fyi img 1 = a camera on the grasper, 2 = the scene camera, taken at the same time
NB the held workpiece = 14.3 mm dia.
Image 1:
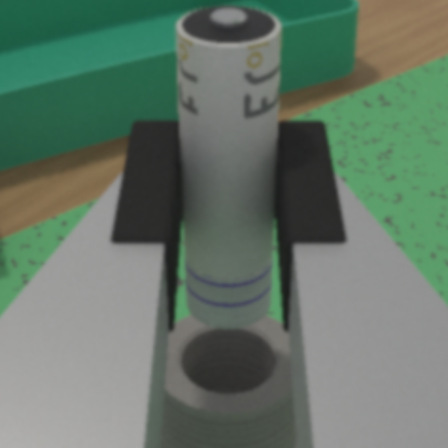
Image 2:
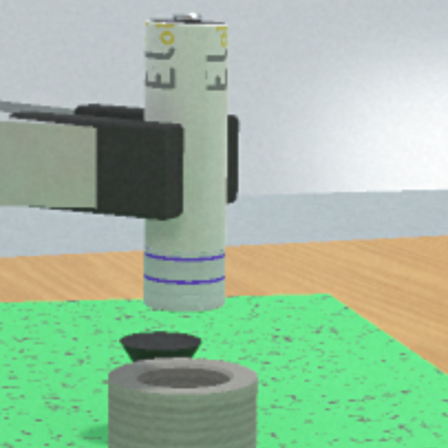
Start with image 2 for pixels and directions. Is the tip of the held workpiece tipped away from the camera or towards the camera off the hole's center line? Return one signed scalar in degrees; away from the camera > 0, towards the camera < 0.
-0.2
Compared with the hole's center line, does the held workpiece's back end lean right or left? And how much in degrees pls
0.0°
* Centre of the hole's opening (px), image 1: (228, 356)
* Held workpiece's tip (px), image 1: (228, 301)
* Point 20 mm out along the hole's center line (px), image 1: (228, 269)
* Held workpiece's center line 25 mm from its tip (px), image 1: (228, 176)
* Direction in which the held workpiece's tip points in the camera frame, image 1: [0.00, 0.83, 0.55]
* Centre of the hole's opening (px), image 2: (183, 375)
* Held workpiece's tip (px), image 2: (184, 305)
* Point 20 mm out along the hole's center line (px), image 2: (184, 266)
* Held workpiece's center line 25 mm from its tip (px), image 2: (185, 165)
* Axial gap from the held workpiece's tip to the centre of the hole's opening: 13.0 mm
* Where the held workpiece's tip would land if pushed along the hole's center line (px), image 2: (183, 375)
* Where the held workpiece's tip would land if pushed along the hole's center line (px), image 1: (228, 356)
